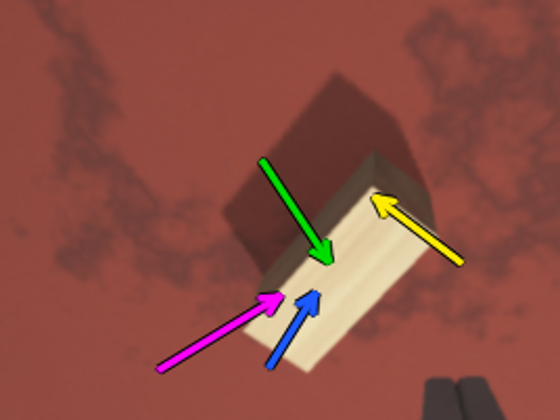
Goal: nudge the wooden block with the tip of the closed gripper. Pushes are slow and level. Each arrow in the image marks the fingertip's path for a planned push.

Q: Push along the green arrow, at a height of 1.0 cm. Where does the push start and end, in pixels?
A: From (262, 161) to (328, 260)

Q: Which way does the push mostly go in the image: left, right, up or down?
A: down

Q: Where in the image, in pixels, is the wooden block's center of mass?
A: (341, 258)

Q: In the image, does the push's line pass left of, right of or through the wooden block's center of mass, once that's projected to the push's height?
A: Left of it

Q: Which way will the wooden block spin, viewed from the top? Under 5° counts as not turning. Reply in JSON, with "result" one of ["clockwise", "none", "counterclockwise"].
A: {"result": "counterclockwise"}
